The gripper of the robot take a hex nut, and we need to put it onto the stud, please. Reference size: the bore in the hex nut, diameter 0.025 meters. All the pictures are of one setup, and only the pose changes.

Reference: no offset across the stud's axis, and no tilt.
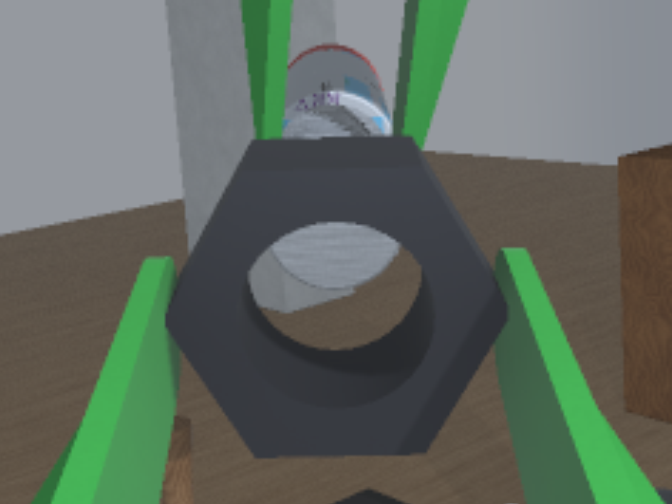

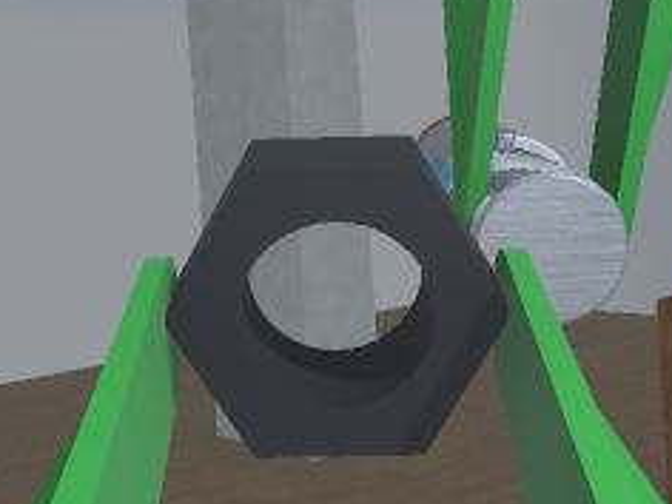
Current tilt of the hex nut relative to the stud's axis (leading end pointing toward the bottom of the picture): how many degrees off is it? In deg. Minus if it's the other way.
-7

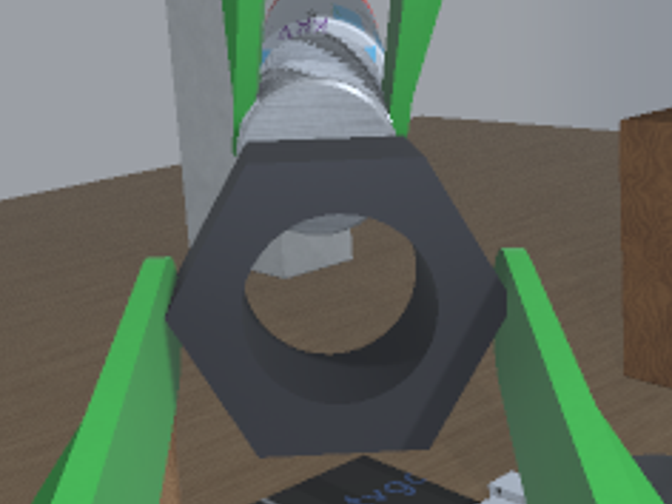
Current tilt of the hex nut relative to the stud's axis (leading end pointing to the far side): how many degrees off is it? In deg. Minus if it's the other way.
+5

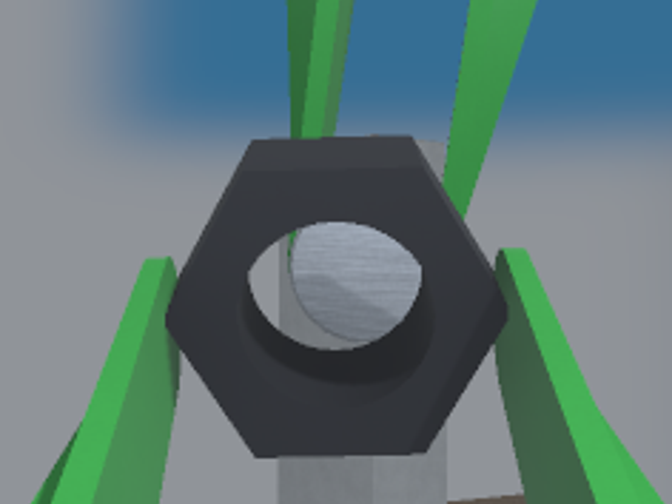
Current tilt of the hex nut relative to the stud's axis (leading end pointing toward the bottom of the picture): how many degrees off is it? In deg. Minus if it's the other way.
-16

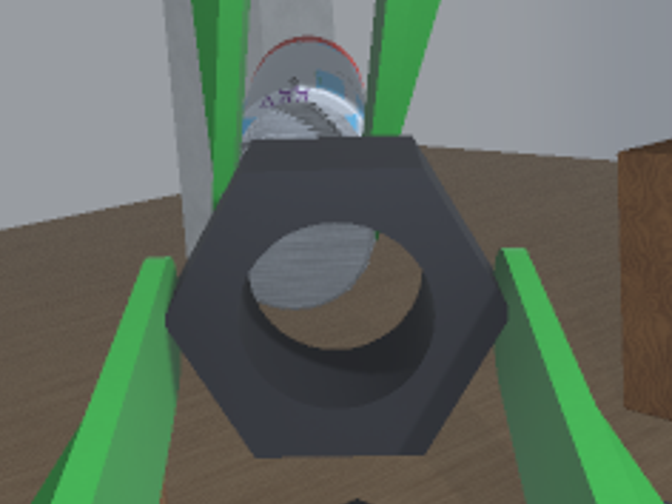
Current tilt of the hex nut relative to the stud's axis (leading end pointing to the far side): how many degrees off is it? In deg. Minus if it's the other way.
0

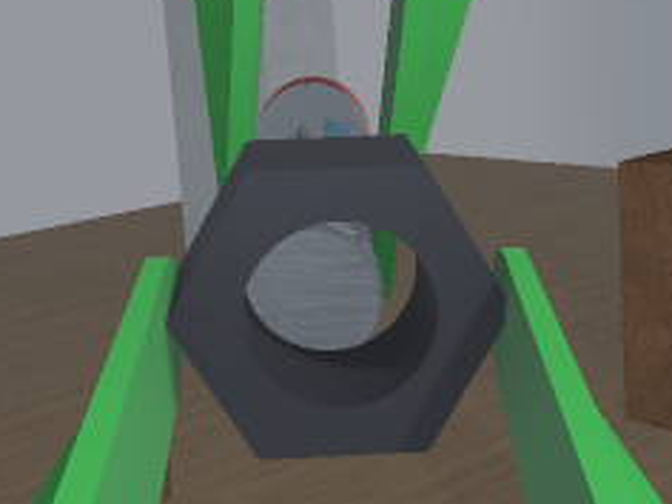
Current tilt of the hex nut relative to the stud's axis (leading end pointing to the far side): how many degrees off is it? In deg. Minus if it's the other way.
0
